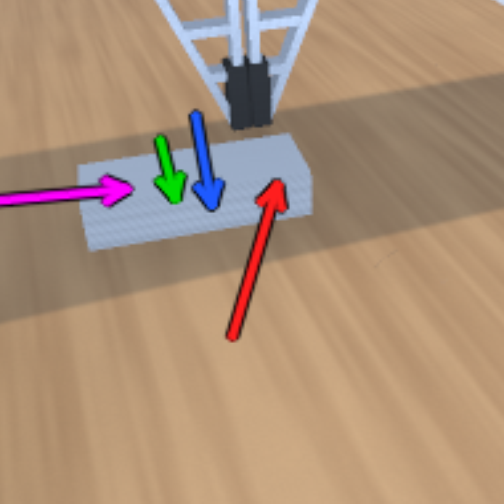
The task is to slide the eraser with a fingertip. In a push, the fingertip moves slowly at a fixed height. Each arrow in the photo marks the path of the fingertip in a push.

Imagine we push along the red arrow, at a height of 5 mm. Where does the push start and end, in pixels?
From [232, 336] to [277, 184]

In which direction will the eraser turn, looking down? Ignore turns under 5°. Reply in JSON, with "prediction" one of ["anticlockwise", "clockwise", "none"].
{"prediction": "anticlockwise"}
